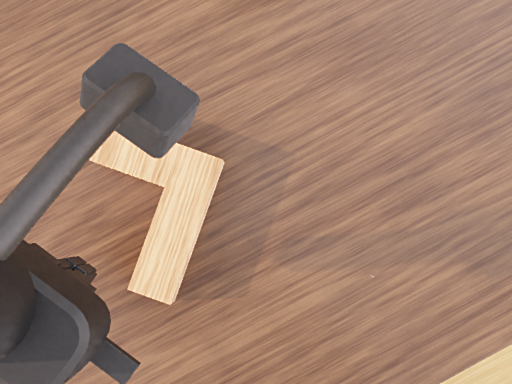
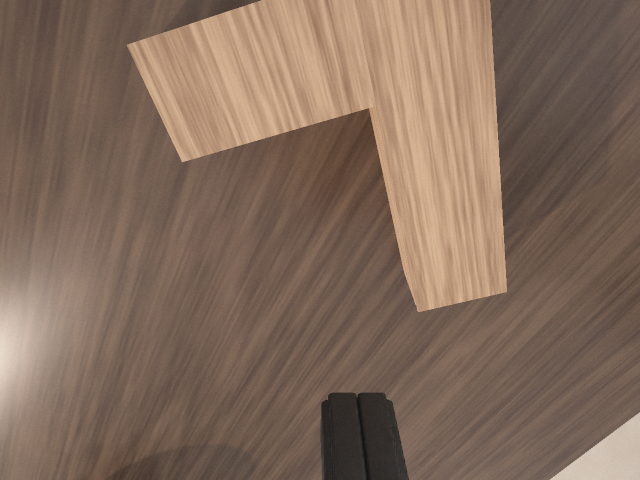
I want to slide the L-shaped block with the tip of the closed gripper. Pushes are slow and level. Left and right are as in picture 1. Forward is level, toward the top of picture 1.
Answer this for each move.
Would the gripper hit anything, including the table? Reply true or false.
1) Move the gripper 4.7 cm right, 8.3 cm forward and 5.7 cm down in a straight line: true
